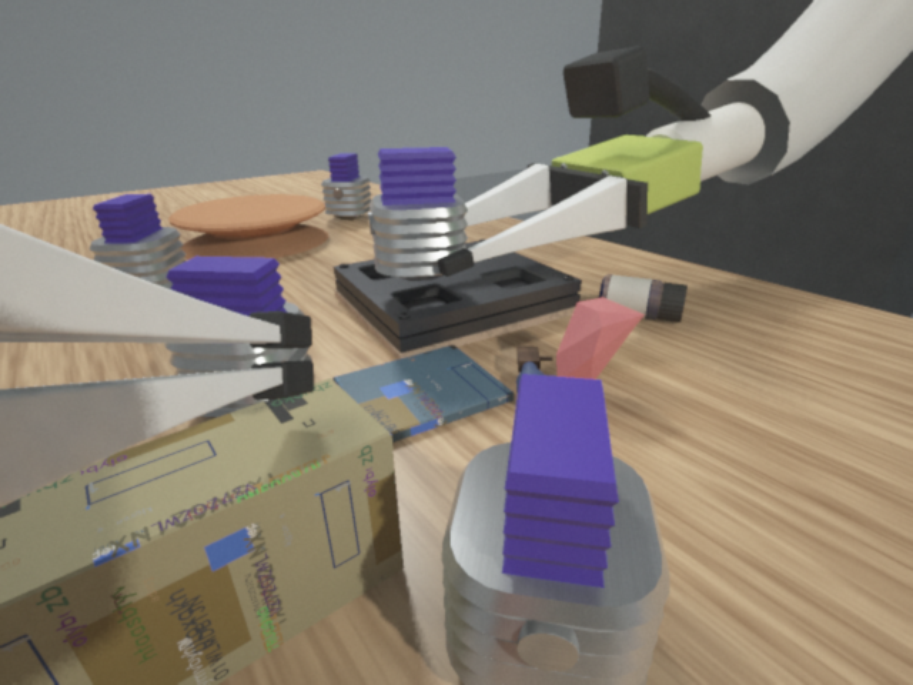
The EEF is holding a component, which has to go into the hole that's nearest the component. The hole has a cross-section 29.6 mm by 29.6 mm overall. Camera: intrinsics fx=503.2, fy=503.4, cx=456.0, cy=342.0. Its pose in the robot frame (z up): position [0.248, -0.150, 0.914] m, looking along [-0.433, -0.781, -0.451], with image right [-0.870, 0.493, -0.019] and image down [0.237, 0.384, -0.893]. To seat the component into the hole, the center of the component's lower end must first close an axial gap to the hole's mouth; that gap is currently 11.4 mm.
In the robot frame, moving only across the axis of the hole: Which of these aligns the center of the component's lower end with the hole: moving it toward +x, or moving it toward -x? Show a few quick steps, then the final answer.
Move to the right ≈ 2.3 mm, along [-0.91, 0.42, 0.00]
Move further from the camera ≈ 0.1 mm, along [-0.42, -0.91, 0.00]
x: 2.3 × -0.91 + 0.1 × -0.42 = -2.1 mm
Final answer: -x
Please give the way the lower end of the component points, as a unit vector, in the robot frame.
[0.00, -0.03, -1.00]
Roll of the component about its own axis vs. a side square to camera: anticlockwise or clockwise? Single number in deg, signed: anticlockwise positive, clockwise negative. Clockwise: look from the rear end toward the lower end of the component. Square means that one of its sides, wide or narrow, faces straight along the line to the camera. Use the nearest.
7
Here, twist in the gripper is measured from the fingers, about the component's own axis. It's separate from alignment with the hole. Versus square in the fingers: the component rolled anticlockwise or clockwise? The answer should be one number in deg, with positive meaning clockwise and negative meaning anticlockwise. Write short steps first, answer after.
Across its lower end, its midline runs from x=407, y=277 to x=432, y=275
Square in the fingers, that would run from x=409, y=278 to x=431, y=274
So it's rolled about 19° clockwise
Final answer: 19
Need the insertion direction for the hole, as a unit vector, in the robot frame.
[0.00, 0.00, -1.00]
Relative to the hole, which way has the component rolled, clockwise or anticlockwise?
Clockwise
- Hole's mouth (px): x=425, y=296
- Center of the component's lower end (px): x=420, y=276
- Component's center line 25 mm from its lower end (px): x=418, y=229
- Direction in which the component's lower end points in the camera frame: [0.00, 0.88, 0.47]
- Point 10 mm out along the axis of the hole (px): x=424, y=278
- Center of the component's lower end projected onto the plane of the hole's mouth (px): x=421, y=296
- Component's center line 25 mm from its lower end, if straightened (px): x=418, y=229
